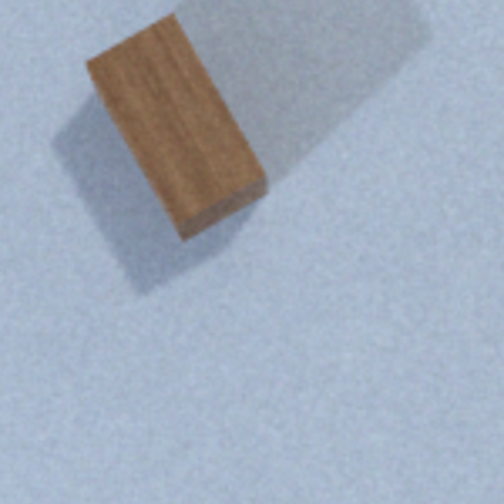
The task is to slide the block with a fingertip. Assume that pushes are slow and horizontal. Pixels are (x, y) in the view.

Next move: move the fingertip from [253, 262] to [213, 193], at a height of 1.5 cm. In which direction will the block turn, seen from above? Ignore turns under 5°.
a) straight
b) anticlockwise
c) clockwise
a
